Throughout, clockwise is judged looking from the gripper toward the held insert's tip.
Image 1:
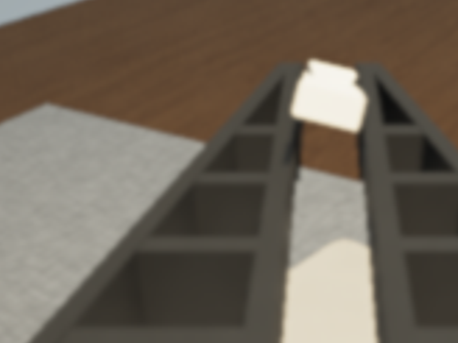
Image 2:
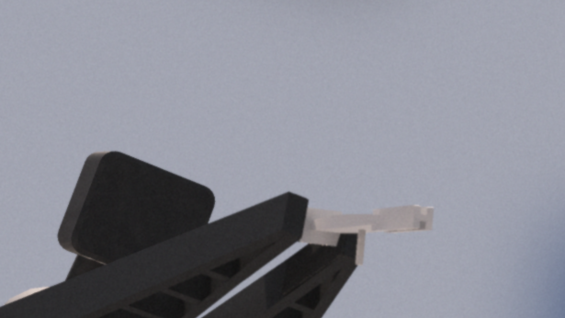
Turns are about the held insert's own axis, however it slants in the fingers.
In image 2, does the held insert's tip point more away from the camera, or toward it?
Toward
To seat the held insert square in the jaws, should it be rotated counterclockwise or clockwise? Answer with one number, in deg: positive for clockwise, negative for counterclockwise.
-14
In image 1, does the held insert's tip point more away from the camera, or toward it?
Away
